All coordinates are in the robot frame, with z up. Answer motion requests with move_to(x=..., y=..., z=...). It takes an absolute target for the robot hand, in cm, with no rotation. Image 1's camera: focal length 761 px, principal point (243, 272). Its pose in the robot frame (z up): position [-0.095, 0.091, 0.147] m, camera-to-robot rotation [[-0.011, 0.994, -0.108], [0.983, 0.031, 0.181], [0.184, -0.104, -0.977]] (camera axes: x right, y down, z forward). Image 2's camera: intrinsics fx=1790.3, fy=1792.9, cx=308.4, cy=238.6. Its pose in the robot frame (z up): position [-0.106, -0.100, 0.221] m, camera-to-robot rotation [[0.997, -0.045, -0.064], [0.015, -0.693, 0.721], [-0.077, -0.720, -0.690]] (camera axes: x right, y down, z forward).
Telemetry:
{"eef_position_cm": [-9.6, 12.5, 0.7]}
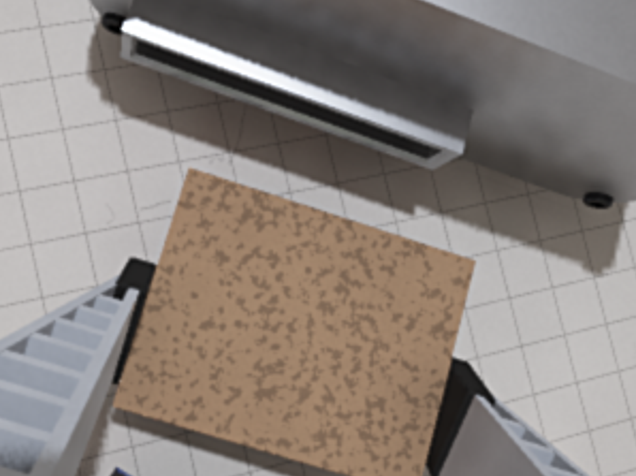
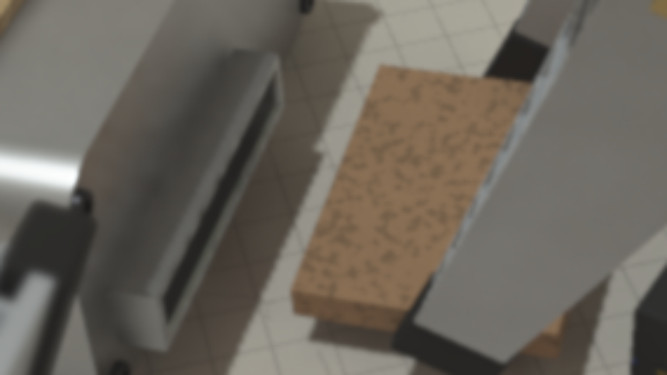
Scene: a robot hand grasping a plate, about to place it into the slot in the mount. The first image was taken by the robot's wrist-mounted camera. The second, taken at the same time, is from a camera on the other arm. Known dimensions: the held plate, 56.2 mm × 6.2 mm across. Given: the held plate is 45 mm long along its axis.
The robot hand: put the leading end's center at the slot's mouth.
move_to(x=-11.5, y=11.5, z=1.5)
